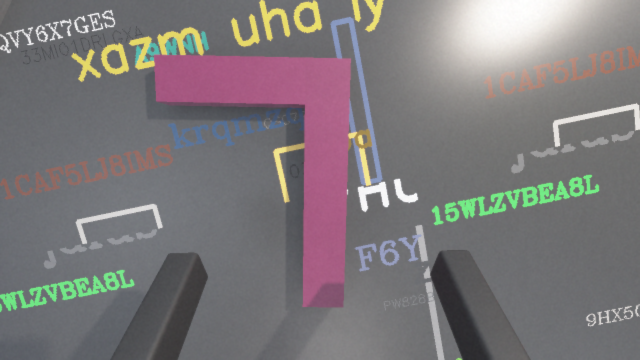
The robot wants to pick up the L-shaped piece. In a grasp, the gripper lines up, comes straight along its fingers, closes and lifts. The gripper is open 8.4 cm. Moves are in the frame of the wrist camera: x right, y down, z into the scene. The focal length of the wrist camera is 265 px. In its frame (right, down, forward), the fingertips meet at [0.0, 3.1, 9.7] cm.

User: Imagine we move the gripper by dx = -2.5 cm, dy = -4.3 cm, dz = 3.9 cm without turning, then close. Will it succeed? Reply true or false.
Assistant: true
